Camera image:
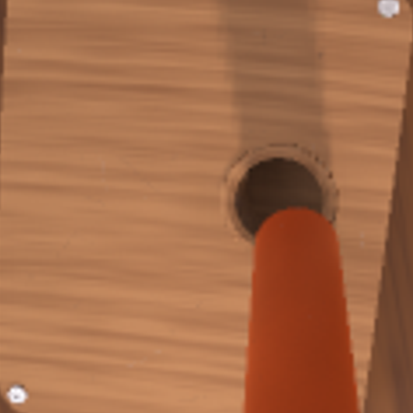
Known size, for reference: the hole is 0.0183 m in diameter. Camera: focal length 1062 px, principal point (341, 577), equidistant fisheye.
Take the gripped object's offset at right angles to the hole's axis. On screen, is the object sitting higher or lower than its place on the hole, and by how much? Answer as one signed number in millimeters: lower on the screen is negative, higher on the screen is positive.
-9 mm
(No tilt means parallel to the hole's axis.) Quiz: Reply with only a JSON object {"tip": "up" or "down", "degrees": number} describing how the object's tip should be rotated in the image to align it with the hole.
{"tip": "down", "degrees": 10}
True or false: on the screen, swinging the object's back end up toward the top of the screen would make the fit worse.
False
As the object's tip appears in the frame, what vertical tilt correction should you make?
Tip tilted down
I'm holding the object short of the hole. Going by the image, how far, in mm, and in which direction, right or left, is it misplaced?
4 mm, right
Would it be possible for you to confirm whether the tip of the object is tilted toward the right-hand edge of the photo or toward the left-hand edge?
It is tilted toward the left-hand edge.
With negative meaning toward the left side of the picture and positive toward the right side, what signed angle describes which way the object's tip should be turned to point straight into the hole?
+6°
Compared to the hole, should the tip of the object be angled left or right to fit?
Right.
